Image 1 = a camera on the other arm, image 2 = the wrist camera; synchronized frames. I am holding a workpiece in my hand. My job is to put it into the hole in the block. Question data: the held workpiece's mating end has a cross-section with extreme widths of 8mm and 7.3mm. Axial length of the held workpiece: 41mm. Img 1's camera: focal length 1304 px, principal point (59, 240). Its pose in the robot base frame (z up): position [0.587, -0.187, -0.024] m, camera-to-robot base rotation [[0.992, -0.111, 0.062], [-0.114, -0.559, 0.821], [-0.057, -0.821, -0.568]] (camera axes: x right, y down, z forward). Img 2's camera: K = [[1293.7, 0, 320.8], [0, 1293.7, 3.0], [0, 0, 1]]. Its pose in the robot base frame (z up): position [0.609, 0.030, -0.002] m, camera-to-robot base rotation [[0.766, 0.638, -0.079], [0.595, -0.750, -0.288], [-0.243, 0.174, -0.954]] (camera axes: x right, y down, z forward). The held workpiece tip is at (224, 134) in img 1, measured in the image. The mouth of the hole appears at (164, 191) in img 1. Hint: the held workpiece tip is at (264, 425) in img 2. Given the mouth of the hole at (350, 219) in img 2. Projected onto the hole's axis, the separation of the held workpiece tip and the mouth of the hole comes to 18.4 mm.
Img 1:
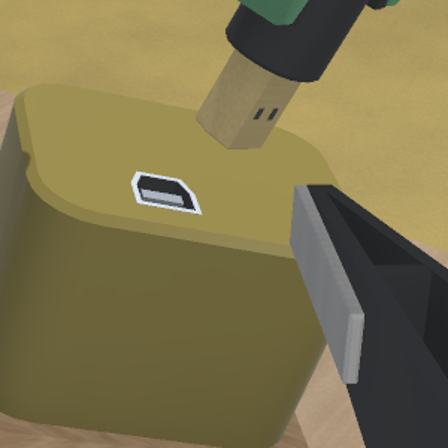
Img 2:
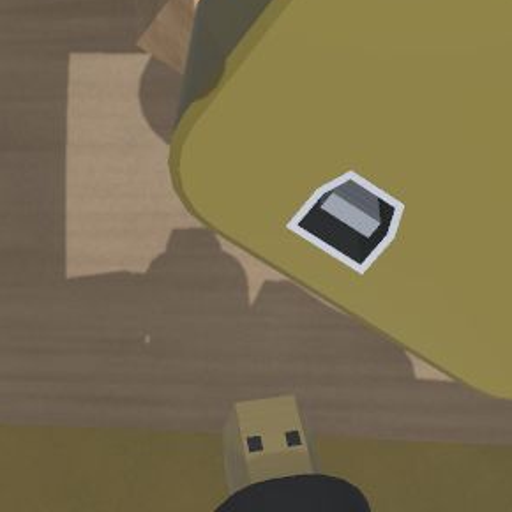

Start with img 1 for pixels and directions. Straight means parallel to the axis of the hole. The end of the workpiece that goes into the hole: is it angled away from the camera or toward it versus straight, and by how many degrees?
Toward the camera, 6°
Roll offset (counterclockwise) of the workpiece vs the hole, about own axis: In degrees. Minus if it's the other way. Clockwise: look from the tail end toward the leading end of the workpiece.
37
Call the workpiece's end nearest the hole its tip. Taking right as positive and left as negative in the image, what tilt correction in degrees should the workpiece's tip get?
10°
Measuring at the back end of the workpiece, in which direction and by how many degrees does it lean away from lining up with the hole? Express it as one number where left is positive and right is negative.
-10°
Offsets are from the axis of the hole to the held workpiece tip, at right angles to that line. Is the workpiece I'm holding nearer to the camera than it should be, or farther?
It's nearer than it should be.
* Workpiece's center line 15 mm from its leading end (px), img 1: (282, 37)
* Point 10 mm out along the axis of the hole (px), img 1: (185, 134)
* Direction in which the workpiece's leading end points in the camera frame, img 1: [-0.44, 0.79, 0.43]
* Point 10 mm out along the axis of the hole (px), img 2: (354, 272)
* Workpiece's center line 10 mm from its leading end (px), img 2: (282, 507)
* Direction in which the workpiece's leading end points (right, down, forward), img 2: [-0.20, -0.44, 0.88]
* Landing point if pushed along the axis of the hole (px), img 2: (268, 312)
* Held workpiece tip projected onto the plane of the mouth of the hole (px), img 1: (180, 246)
